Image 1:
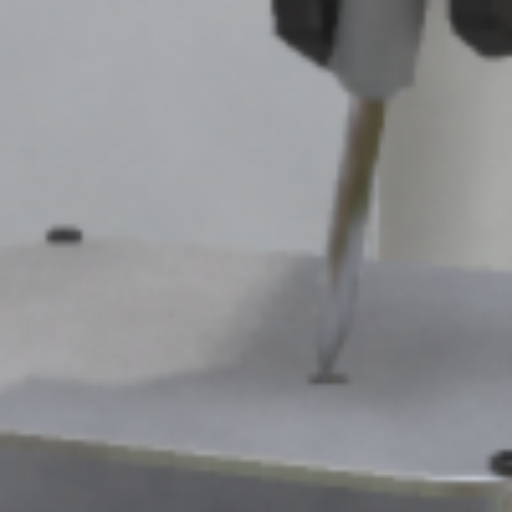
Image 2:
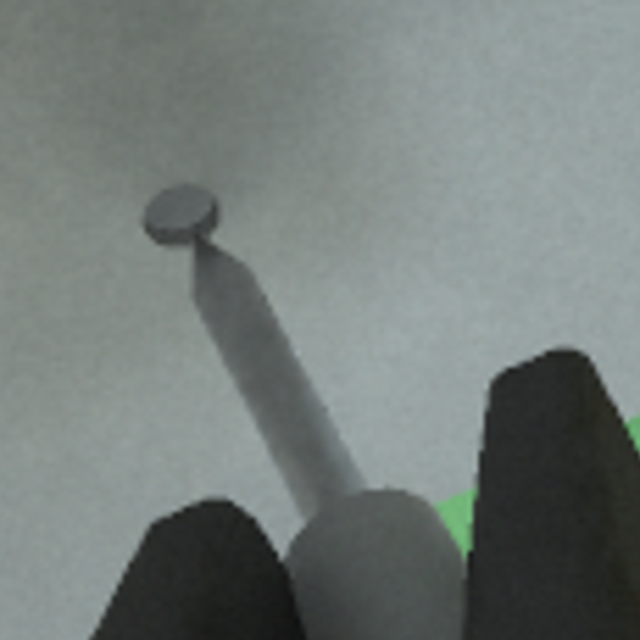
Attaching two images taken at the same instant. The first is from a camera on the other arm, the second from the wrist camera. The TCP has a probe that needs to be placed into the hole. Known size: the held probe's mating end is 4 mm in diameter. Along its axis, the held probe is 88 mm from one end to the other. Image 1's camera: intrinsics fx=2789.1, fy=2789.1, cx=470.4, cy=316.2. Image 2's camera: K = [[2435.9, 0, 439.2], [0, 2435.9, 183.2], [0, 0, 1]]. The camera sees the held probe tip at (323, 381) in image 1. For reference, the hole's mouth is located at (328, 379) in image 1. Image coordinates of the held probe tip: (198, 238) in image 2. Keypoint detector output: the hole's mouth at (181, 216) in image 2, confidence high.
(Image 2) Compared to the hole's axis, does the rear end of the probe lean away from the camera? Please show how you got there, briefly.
Leading end at (198, 238)
30 mm back along its center line: (346, 523)
If it were straight, that would be at (287, 580)
The difference has a component of 35.0 px toward the camera
At about 13.39 px/mm, that's 35.0 / 13.39 = 2.6 mm
Its rear end leans asin(2.6 / 30) = 5° that way, so its leading end points away from the camera
Answer: No

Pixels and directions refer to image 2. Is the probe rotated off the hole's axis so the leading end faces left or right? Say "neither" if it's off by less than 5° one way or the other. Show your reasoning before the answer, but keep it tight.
Leading end at (198, 238)
30 mm back along its center line: (346, 523)
If it were straight, that would be at (287, 580)
The difference has a component of 70.6 px right
At about 19.16 px/mm, that's 70.6 / 19.16 = 3.7 mm
Its rear end leans asin(3.7 / 30) = 7° that way, so its leading end points left
Answer: Left

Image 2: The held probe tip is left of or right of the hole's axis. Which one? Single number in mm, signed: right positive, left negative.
+0.6

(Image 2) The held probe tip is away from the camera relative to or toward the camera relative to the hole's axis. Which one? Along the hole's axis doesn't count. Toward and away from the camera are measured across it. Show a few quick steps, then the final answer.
Image 2: leading end at (198, 238), hole at (181, 216)
Image 1: leading end at (323, 381), hole at (328, 379)
Let g be the gap along the axis, d the offset away from image 2's camera, and s the offset to the right in image 2
s ≈ 0.6 mm
In image 2 it looks 1.6 mm out along the axis: 0.61 g + 0.79 d = 1.6
In image 1 it looks -0.2 mm out along the axis: 0.97 g - 0.19 d - 0.13 s = -0.2
Solving: g = 0.2 mm, d = 1.8 mm
Answer: Away

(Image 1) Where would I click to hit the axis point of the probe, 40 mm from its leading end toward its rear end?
(382, 13)

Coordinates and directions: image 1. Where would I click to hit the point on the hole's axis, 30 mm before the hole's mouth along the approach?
(329, 103)

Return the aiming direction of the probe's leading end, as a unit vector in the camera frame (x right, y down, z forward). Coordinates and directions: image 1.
[-0.16, 0.97, 0.20]

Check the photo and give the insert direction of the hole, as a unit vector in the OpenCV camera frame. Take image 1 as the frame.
[-0.01, 0.98, 0.21]

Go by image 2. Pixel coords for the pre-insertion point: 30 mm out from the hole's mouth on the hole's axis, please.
(269, 557)

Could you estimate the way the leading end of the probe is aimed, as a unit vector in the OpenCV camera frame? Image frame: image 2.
[-0.34, -0.48, 0.81]

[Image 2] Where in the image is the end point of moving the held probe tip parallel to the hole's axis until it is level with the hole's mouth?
(197, 237)

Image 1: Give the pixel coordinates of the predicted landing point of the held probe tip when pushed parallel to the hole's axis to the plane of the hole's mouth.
(323, 383)
